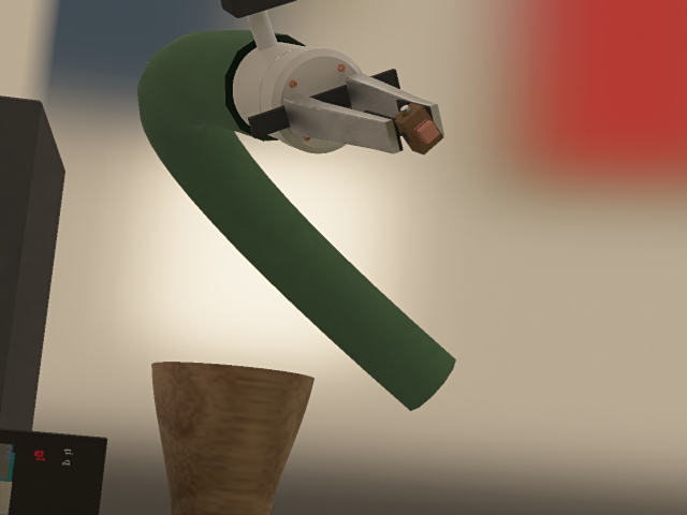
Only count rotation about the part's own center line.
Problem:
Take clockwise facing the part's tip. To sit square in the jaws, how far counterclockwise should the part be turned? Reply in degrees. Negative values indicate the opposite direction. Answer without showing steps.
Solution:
-22

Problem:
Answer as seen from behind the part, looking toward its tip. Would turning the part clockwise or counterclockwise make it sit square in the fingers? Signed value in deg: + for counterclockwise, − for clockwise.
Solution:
22
